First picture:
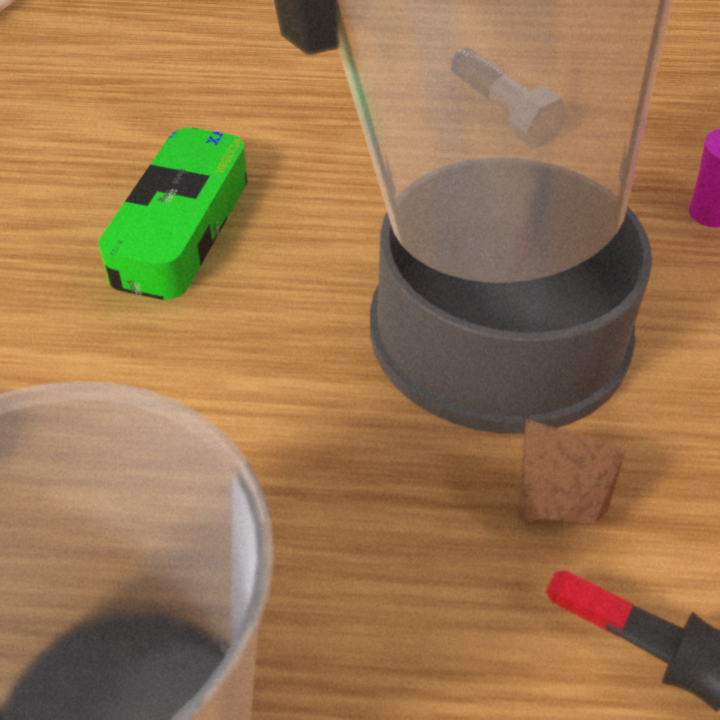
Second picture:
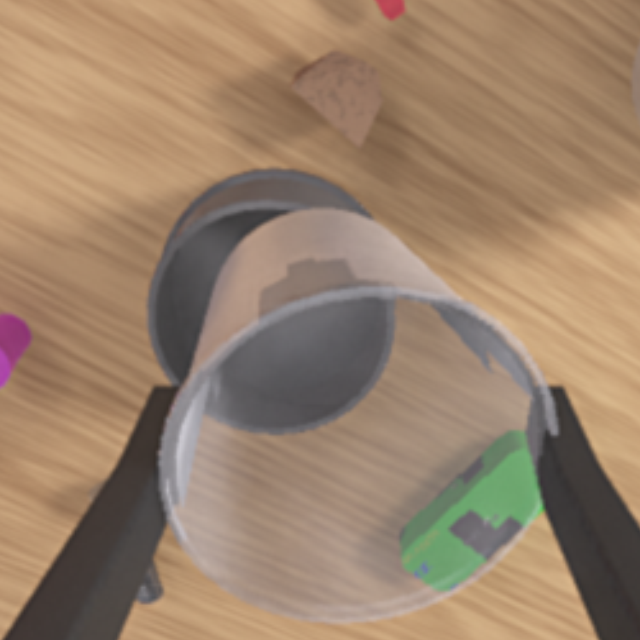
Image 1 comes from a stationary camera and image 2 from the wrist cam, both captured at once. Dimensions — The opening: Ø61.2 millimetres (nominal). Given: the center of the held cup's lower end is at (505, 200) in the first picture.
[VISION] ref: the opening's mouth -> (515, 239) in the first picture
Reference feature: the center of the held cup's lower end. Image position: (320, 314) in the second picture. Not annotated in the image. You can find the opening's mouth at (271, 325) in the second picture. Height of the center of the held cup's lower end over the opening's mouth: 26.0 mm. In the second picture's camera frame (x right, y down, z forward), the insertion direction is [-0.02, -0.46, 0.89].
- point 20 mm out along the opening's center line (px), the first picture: (526, 173)
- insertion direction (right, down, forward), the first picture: [-0.01, 0.66, 0.75]
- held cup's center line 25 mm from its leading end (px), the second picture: (333, 363)
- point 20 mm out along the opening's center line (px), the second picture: (265, 353)
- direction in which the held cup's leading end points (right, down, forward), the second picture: [-0.15, -0.52, 0.84]
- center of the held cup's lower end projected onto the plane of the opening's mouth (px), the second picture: (322, 281)
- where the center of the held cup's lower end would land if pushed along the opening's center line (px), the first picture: (492, 288)
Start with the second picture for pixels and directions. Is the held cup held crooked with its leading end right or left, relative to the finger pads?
left
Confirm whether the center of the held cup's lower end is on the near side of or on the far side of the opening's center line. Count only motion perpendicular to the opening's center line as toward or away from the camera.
near side
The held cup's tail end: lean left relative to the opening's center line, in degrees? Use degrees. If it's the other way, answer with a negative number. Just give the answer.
-8
